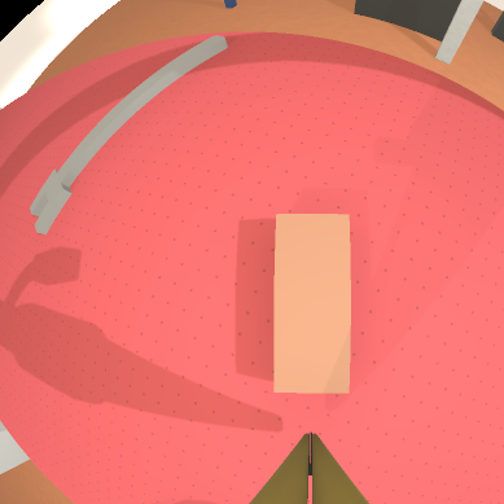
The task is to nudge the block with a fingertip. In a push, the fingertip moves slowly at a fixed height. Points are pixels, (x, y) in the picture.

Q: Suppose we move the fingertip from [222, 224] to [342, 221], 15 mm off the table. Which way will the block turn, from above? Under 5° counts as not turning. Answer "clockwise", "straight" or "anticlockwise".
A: clockwise
